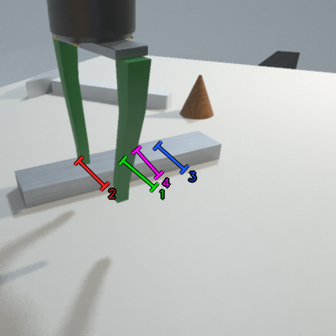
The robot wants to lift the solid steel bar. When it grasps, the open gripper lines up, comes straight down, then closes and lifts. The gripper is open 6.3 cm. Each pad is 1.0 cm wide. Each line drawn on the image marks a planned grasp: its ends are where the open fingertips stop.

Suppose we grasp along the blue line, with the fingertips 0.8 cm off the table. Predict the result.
It swings in the fingers, since they grip too far from its center of mass.
